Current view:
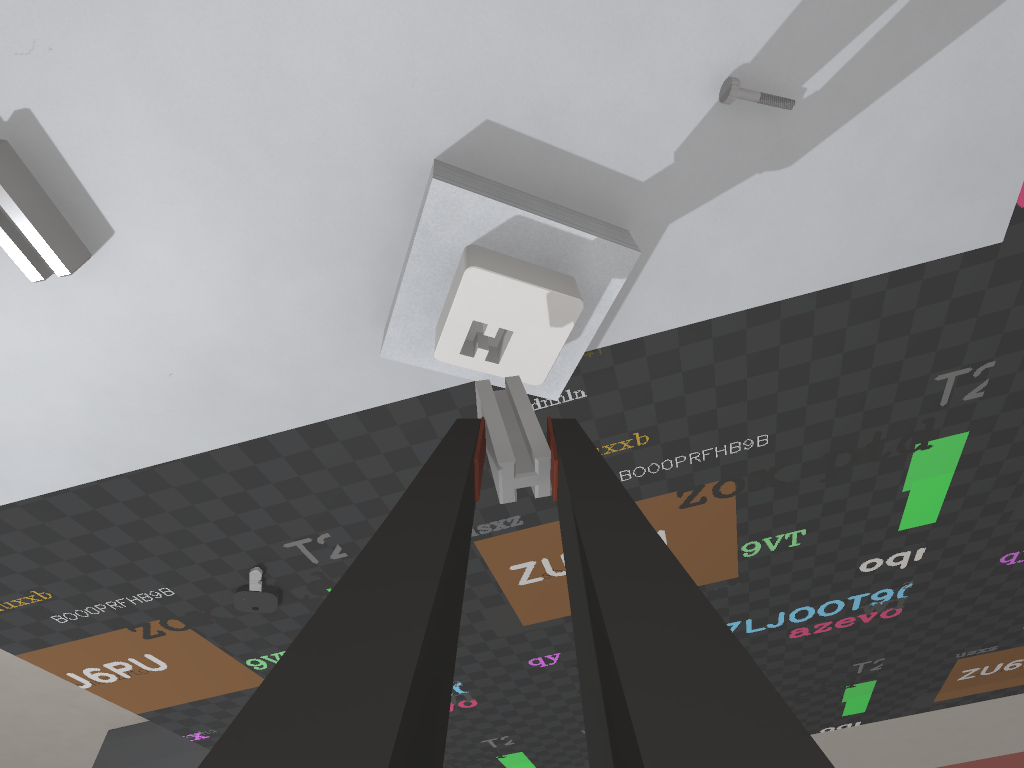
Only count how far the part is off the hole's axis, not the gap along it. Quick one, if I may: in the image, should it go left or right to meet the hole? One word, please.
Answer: left
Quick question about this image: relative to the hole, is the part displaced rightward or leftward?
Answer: It's displaced rightward.
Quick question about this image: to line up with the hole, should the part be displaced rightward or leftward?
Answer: It should be displaced leftward.
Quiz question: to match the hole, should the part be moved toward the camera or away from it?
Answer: Toward it
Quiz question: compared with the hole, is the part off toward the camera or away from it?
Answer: Away from it
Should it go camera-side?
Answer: Yes.
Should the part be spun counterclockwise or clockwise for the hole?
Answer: Clockwise
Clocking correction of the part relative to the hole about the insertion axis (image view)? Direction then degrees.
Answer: CW 22 deg
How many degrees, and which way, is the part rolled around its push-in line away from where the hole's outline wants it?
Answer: 22° counterclockwise.
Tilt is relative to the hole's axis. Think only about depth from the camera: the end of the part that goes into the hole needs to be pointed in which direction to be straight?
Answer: Toward the camera
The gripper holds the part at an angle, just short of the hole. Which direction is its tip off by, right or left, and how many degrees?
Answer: Left, 7 degrees
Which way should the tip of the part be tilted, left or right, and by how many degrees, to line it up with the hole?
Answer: Right, 7 degrees
